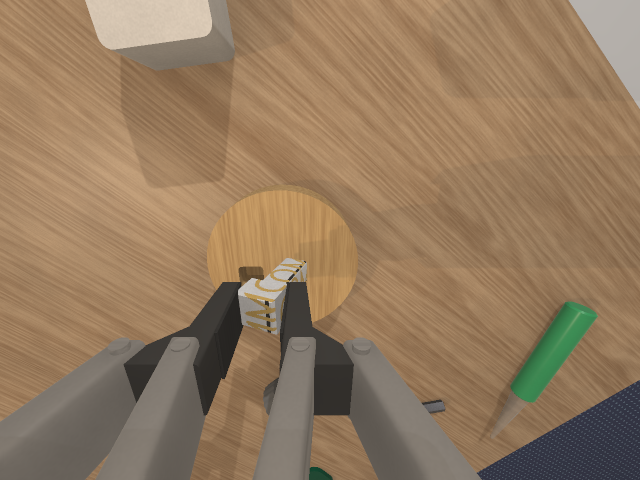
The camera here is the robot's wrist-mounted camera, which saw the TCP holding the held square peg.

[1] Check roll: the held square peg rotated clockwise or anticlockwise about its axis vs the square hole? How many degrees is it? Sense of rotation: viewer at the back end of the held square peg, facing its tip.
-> clockwise, 2°

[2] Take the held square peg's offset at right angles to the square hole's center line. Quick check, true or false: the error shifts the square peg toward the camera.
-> True

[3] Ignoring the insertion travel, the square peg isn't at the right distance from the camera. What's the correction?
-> Move it farther from the camera.

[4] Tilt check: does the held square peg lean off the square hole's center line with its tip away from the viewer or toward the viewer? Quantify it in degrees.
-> toward, 8°

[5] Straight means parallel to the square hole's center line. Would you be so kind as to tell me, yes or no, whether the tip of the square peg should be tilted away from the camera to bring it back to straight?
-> Yes

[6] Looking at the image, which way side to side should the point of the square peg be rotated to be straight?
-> Left

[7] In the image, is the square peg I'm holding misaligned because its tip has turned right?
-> Yes

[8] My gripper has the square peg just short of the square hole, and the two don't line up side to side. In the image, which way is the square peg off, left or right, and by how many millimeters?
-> Right, 20.3 mm

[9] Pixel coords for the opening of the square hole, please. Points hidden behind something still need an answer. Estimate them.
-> (251, 277)

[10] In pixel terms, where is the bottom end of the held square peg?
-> (296, 269)

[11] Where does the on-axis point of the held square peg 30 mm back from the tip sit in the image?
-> (264, 304)

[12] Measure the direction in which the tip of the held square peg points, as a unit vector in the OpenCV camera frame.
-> [0.37, -0.37, 0.85]

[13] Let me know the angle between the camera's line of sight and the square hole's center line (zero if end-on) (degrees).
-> 31°

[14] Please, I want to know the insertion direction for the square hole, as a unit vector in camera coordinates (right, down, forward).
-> [0.00, -0.37, 0.93]

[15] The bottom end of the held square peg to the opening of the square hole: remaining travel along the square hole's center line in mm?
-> 5.6 mm

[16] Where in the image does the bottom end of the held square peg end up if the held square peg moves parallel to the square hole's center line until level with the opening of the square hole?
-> (297, 263)
